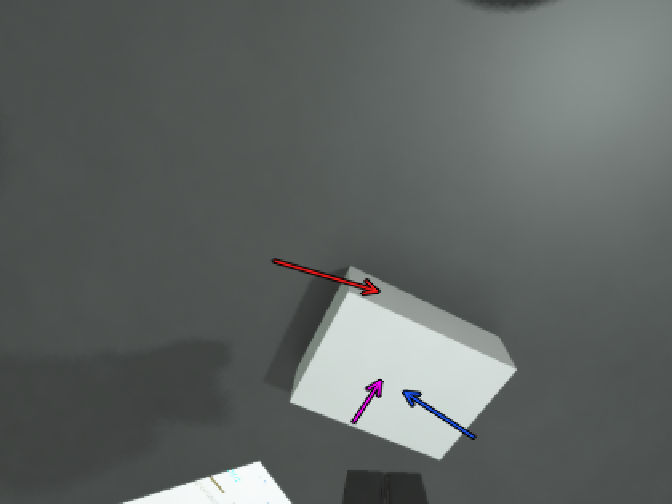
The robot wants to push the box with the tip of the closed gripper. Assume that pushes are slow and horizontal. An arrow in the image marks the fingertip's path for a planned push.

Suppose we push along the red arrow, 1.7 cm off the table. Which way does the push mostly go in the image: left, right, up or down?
right

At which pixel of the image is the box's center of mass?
[397, 368]

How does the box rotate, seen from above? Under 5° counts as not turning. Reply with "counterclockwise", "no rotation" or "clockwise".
clockwise
